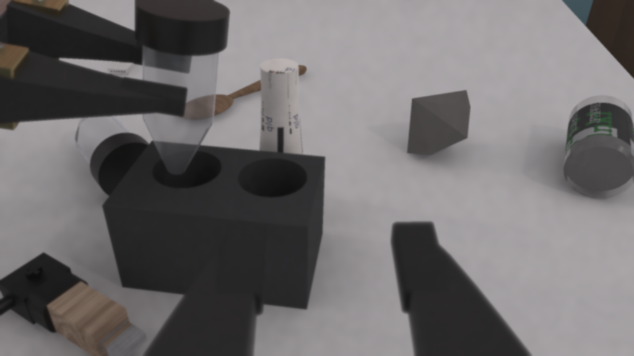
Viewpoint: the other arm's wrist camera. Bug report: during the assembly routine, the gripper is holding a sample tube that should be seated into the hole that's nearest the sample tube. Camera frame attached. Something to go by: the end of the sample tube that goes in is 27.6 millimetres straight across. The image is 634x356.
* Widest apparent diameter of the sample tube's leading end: 17 px
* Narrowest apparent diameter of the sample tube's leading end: 9 px
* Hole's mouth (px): [187, 168]
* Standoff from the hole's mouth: 0.2 cm
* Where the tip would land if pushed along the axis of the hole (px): [176, 173]
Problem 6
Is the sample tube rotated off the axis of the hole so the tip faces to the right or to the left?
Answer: Left
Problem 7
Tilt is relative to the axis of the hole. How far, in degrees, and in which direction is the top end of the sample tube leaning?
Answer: 9° to the right
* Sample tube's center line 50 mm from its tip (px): [181, 56]
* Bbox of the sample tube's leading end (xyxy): [167, 166, 184, 174]
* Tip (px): [176, 170]
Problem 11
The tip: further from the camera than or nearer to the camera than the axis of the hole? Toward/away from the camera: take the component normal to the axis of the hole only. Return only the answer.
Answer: Nearer
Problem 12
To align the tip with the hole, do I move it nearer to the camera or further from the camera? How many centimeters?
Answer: Further, 0.3 cm
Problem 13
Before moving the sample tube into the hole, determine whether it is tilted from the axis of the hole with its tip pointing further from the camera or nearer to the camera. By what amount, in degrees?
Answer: Nearer, 1 deg
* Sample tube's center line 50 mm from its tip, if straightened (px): [159, 57]
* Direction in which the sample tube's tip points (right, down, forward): [-0.17, 0.84, 0.51]
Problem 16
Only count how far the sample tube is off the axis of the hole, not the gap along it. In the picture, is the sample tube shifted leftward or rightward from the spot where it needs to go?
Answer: It's shifted leftward.
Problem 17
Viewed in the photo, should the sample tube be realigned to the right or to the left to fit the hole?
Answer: Right
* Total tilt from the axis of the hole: 9 deg
